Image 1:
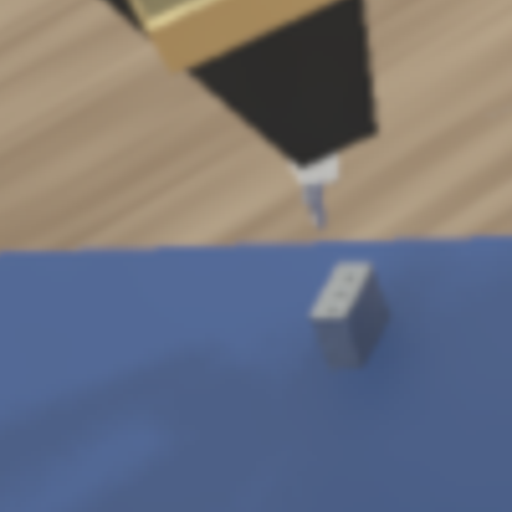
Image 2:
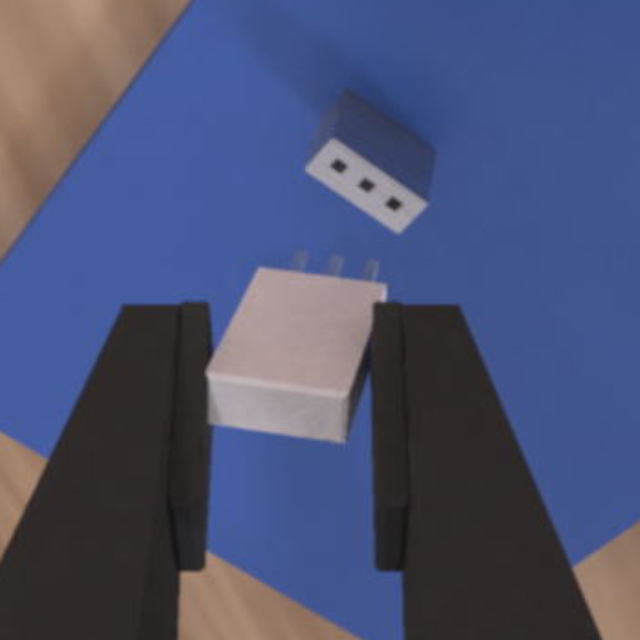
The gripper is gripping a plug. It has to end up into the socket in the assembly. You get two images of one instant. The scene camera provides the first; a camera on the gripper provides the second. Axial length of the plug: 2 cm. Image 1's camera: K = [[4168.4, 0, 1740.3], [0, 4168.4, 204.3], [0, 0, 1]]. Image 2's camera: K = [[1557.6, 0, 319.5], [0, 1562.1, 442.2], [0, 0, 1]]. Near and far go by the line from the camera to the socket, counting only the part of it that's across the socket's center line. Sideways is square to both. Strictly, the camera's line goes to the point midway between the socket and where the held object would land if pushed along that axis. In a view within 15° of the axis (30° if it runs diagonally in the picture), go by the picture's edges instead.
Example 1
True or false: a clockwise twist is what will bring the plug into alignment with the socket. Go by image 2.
True
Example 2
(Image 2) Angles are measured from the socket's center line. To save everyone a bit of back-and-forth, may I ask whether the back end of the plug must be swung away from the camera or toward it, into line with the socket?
Away
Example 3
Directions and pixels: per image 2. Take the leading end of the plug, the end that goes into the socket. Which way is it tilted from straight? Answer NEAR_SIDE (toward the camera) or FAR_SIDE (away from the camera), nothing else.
FAR_SIDE
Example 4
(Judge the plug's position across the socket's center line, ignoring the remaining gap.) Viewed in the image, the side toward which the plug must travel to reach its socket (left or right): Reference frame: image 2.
Right
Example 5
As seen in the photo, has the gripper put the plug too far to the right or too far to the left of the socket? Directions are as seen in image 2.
It has put it too far to the left.
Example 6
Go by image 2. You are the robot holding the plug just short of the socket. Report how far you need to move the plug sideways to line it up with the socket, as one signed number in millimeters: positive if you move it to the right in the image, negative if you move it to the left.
+0.7 mm
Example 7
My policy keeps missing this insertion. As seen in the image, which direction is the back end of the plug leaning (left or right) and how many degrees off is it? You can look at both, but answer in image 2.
Left, 4 degrees
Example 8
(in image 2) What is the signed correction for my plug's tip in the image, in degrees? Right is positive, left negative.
-4°
